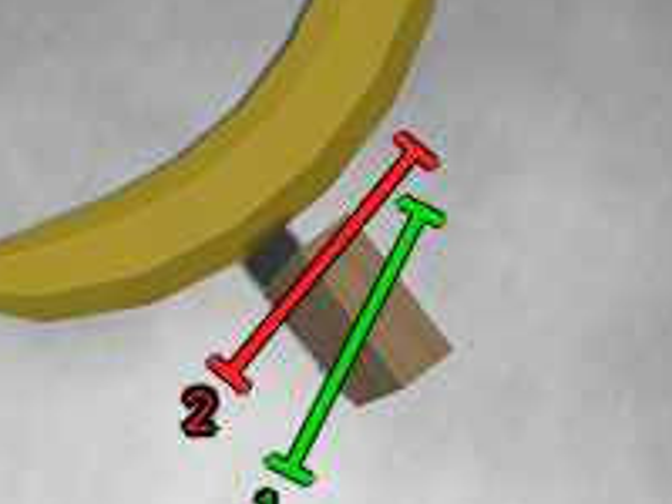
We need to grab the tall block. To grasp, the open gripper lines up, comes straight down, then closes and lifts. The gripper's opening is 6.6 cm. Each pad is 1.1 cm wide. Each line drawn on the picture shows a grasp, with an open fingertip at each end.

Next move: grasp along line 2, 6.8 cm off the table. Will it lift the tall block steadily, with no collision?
Yes
